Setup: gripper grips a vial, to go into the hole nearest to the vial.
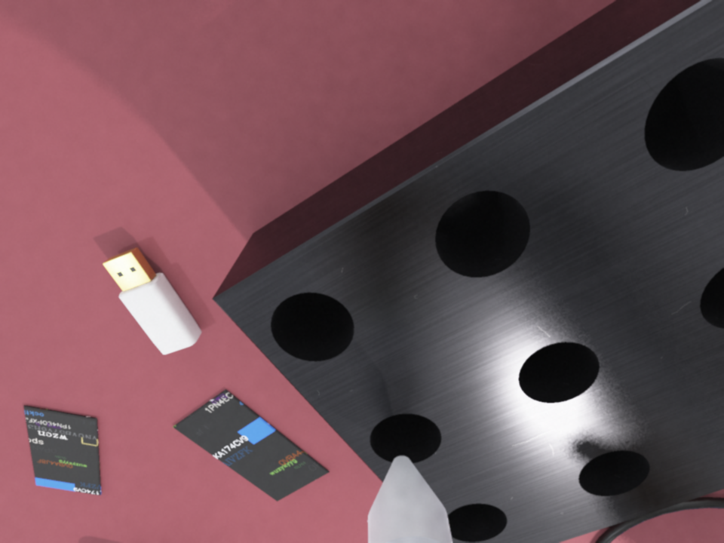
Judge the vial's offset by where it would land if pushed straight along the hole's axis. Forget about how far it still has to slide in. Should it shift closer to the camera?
Yes

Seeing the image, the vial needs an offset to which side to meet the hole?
The right

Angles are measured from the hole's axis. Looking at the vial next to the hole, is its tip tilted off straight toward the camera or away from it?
Its tip is tilted off away from the camera.

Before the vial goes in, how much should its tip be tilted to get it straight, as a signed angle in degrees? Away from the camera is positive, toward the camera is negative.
-4°

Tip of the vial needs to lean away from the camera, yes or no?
No
